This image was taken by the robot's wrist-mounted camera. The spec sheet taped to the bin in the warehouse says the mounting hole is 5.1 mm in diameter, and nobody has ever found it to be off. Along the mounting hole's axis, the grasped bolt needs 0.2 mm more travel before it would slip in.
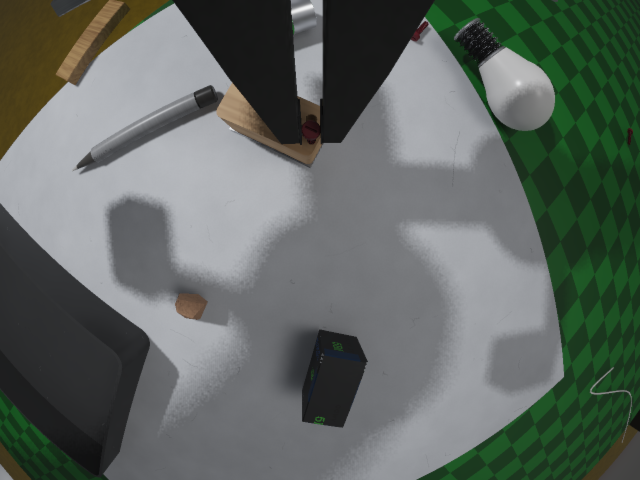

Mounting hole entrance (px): [311, 119]
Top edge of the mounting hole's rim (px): [311, 114]
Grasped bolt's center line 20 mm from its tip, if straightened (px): [310, 129]

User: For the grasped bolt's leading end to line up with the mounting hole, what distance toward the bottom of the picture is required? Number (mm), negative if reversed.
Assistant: -10.5

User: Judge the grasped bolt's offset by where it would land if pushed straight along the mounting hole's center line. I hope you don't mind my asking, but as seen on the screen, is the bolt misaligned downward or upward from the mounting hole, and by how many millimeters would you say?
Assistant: Downward, 10.5 mm
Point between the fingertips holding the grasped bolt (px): [311, 136]
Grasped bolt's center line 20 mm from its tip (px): [310, 129]
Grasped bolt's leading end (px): [311, 140]
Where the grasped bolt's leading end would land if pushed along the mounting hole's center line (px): [311, 140]
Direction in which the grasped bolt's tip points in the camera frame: [0.01, -0.14, 0.99]
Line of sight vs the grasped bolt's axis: 13 degrees
